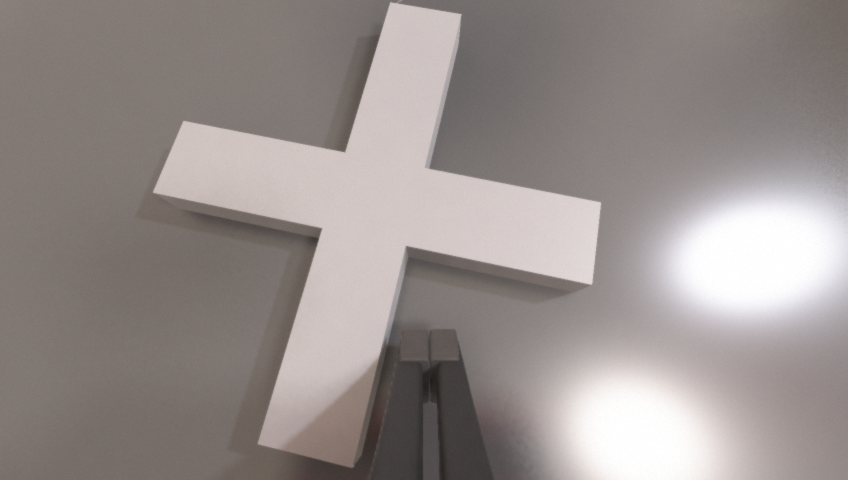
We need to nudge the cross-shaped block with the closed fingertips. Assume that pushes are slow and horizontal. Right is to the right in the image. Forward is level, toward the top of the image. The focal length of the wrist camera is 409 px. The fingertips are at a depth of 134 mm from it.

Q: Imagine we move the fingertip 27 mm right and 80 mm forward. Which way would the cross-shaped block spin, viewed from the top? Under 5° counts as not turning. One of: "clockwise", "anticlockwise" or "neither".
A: anticlockwise

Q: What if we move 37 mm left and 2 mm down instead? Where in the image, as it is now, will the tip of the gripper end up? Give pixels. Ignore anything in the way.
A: (317, 350)
